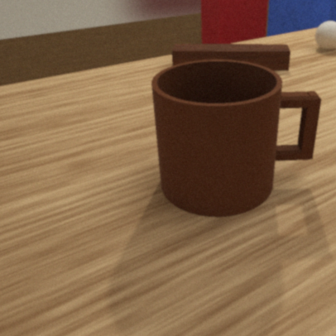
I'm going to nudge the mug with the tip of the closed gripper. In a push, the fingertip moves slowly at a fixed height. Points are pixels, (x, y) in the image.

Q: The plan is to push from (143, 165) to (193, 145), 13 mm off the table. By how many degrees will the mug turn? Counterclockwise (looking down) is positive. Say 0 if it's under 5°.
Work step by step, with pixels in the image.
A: In the image, it goes mostly right.
The center of mass is at (224, 141). Projected to the push's height, it's at (224, 165).
The push's line passes above the center of mass.
Pushing right, above the center of mass, turns it clockwise.
Answer: -32
